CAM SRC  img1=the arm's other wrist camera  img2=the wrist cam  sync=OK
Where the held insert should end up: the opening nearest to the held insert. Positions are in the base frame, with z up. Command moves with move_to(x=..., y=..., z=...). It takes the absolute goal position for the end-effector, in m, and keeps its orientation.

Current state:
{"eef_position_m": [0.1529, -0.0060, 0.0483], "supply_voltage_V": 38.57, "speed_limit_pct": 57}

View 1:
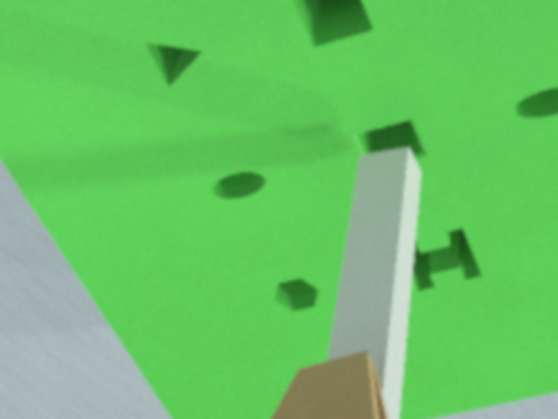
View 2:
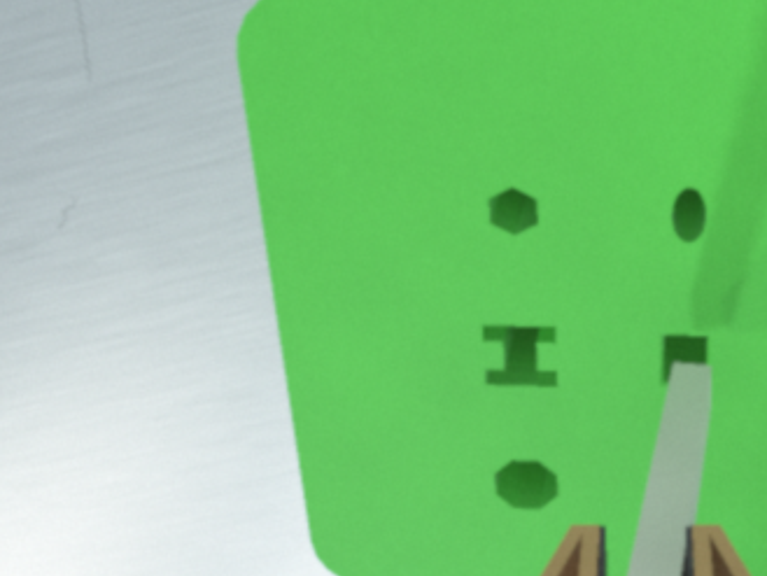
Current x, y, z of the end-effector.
[0.1529, -0.0060, 0.0483]
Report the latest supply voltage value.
38.57 V
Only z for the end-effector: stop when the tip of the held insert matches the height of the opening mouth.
move_to(x=0.1529, y=-0.0060, z=0.0437)
